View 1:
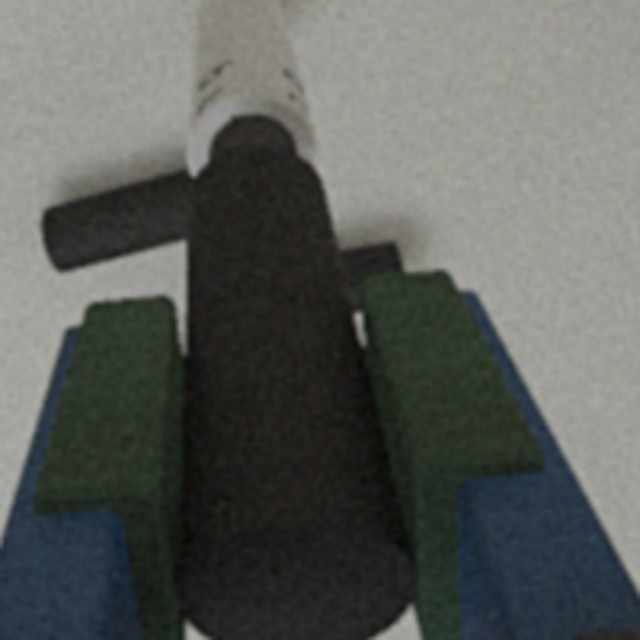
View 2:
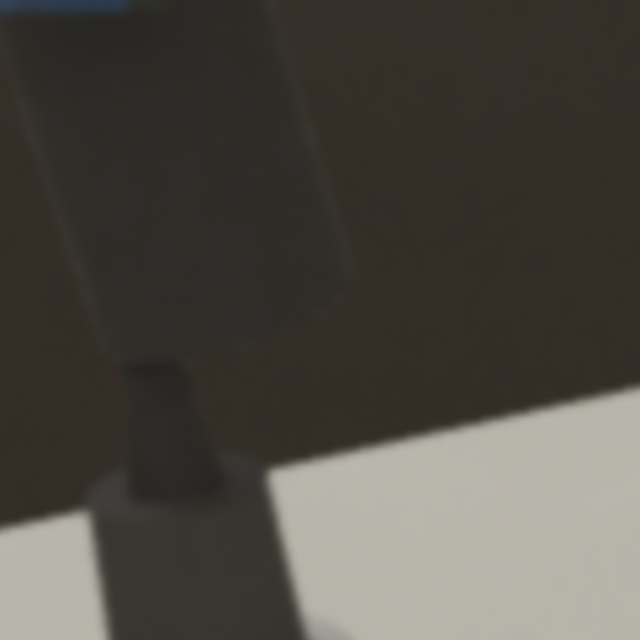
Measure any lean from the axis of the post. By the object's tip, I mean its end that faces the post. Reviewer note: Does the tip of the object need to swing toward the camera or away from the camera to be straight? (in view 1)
The tip needs to swing 8° away from the camera.
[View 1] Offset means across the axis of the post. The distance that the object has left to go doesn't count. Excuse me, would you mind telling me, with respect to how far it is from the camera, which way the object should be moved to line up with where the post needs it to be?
Farther from the camera
